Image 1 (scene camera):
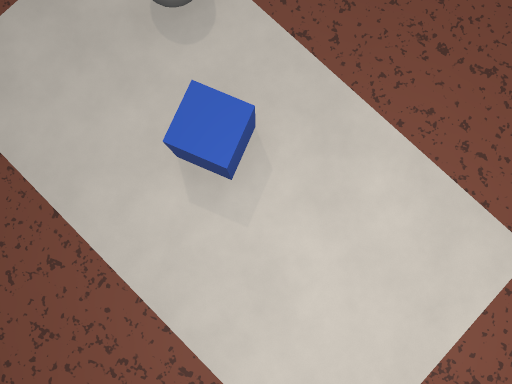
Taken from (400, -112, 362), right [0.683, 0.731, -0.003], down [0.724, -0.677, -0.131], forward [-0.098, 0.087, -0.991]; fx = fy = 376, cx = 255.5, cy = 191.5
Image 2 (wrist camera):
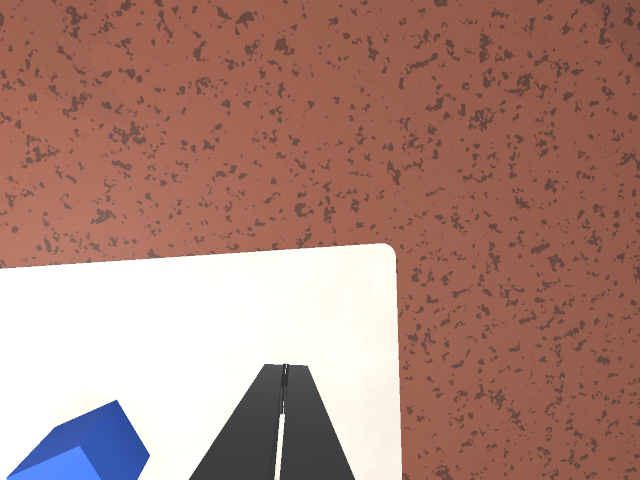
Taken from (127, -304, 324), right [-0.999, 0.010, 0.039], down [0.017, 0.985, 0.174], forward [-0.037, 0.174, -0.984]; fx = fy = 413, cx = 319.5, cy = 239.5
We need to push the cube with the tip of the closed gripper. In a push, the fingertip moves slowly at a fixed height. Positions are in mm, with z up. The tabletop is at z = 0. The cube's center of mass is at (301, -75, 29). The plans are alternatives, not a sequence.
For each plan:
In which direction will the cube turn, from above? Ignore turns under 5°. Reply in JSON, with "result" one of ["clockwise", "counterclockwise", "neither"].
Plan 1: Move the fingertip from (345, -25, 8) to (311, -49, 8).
{"result": "counterclockwise"}
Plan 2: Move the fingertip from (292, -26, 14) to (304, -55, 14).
{"result": "clockwise"}
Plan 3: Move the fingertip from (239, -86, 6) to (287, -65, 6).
{"result": "clockwise"}
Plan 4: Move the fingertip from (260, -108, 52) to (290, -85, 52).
{"result": "neither"}
